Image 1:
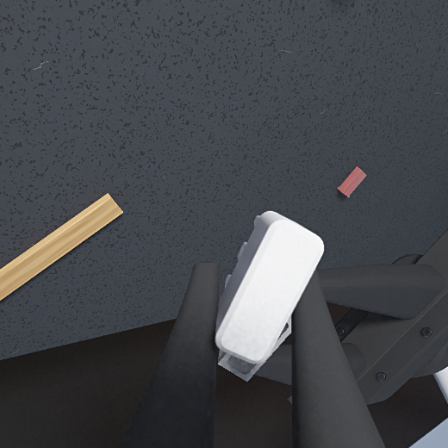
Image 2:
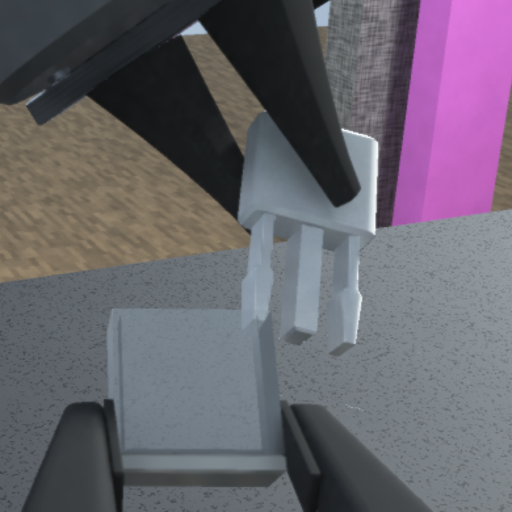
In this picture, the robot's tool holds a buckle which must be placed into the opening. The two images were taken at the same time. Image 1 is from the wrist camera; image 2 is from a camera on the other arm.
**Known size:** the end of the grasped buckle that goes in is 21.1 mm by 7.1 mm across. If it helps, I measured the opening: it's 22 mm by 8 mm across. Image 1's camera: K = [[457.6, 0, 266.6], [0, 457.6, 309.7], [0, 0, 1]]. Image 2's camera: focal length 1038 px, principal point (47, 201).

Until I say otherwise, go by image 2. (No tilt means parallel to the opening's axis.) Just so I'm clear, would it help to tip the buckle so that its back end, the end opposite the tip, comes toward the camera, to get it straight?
Yes
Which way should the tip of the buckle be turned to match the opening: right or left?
Right
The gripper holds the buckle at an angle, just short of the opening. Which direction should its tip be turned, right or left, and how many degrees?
Right, 10 degrees
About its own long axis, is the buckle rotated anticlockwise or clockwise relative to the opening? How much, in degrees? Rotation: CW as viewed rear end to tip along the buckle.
10° anticlockwise
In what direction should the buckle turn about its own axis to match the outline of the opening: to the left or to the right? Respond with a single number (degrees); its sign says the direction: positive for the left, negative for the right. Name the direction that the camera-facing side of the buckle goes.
10
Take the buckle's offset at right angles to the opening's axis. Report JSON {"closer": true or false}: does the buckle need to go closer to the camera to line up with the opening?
{"closer": true}
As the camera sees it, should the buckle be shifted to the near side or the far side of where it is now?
the near side
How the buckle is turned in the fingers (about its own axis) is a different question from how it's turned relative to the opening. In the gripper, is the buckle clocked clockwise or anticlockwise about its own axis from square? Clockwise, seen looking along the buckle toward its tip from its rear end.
clockwise
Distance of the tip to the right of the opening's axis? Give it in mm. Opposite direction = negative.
18.3
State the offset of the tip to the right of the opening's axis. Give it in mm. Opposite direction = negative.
18.3
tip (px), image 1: (252, 254)
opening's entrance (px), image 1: (257, 344)
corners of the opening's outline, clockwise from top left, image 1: (268, 310), (290, 325), (246, 376), (224, 362)
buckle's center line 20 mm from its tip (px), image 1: (258, 268)
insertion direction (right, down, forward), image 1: [-0.02, -0.44, 0.90]
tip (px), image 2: (297, 338)
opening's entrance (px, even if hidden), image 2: (186, 321)
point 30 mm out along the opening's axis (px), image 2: (176, 158)
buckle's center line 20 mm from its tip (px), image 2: (304, 240)
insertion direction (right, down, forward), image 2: [0.00, 0.90, -0.44]
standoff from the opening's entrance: 3.5 mm
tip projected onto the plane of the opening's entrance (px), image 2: (299, 356)
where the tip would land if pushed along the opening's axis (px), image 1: (253, 250)
